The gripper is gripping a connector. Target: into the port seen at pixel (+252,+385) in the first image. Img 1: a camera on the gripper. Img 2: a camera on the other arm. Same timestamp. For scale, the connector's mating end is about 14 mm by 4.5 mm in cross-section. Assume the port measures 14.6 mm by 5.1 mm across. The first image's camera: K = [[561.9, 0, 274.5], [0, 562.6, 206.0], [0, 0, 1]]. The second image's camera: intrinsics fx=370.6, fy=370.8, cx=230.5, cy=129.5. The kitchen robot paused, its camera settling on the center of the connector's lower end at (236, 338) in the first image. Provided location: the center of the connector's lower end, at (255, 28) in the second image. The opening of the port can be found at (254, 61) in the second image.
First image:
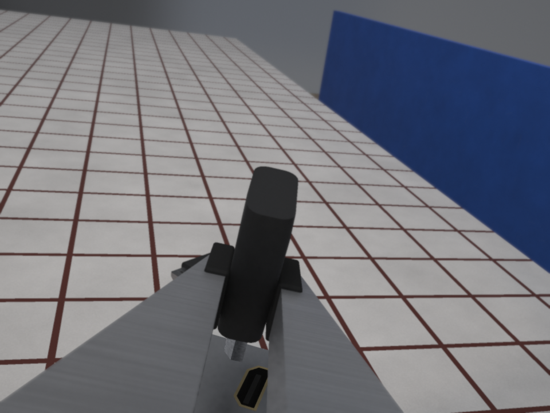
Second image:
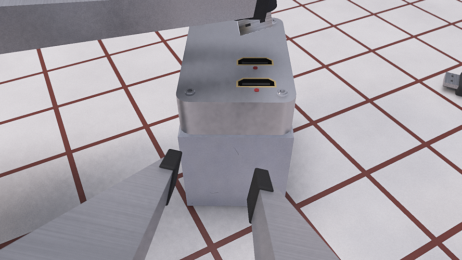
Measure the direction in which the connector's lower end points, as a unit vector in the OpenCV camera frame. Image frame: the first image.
[-0.21, 0.81, 0.54]

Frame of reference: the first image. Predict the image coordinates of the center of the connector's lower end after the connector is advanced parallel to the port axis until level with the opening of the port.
(230, 379)

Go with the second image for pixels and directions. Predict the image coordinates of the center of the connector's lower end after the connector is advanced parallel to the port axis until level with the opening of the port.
(254, 54)

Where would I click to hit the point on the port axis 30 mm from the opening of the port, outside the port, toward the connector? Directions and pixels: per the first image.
(269, 279)

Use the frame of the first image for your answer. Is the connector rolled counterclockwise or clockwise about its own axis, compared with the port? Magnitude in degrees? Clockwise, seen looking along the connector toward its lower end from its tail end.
counterclockwise, 13°

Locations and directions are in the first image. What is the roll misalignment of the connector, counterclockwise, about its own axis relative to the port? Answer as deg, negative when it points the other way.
13

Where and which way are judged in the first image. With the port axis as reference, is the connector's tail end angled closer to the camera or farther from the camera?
closer

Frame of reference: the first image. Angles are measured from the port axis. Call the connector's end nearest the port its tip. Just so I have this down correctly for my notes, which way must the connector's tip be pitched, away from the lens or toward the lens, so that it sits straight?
Toward

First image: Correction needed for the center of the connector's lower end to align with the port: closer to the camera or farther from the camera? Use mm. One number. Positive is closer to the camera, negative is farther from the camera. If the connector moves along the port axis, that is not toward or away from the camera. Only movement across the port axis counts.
1.0

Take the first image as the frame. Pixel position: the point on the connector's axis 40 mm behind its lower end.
(271, 200)

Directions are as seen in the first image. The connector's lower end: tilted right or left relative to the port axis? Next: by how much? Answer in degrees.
left, 5°

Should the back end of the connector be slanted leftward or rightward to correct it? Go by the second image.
It should be slanted rightward.

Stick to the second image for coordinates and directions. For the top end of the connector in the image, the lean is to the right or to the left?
left
